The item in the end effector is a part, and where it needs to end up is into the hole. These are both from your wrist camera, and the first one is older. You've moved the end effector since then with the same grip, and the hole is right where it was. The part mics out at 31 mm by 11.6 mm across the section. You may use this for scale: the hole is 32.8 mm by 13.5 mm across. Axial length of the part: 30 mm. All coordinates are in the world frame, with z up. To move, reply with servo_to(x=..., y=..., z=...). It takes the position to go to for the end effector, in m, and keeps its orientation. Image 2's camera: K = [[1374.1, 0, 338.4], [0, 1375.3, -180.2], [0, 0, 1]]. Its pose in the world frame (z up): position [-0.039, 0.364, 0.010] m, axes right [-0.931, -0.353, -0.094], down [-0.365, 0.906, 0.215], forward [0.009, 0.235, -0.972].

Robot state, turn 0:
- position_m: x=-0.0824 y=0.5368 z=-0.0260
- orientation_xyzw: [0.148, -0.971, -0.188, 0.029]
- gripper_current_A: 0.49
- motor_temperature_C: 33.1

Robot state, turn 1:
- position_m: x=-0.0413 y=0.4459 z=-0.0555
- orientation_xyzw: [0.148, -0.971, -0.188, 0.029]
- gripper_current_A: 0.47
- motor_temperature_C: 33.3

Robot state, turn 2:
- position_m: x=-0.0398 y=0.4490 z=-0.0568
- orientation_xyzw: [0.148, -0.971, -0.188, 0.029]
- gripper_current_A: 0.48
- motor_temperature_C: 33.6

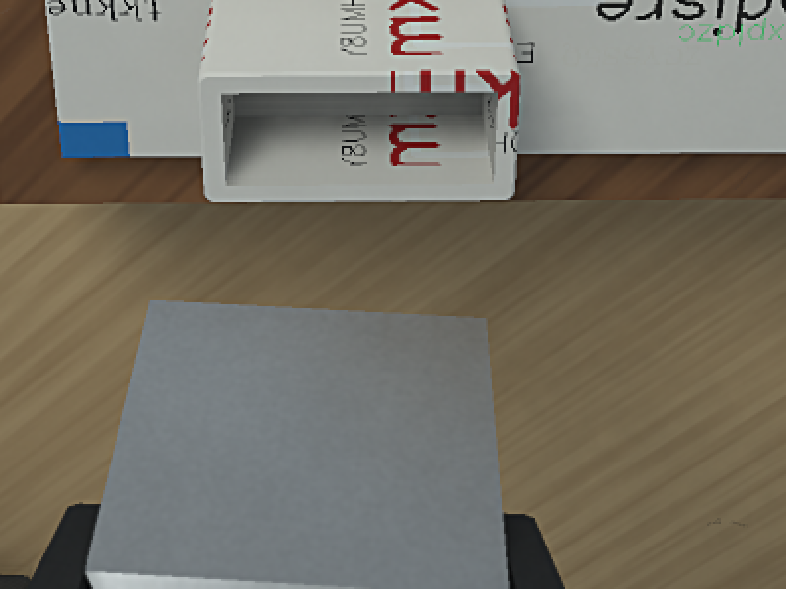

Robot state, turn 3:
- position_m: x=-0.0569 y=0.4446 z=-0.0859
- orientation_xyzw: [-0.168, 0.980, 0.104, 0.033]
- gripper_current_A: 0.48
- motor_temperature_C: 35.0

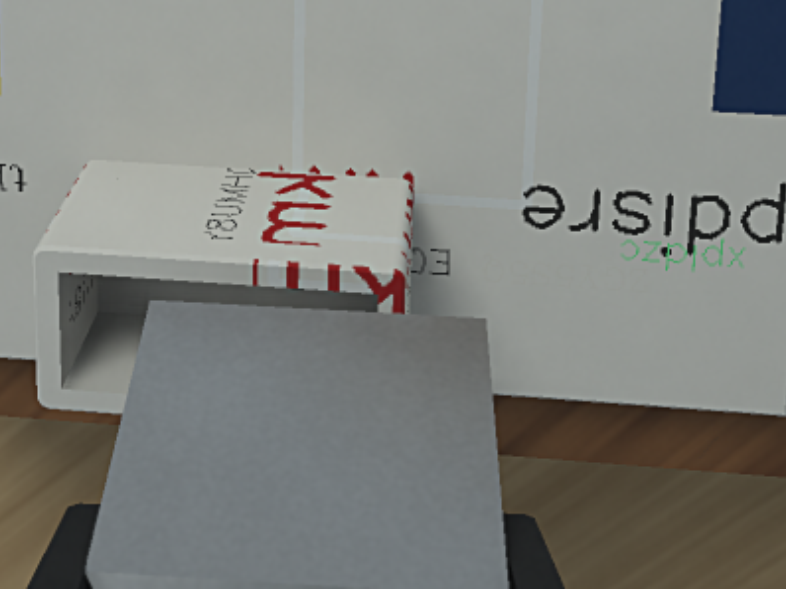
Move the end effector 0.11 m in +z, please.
servo_to(x=-0.0569, y=0.4446, z=0.0241)
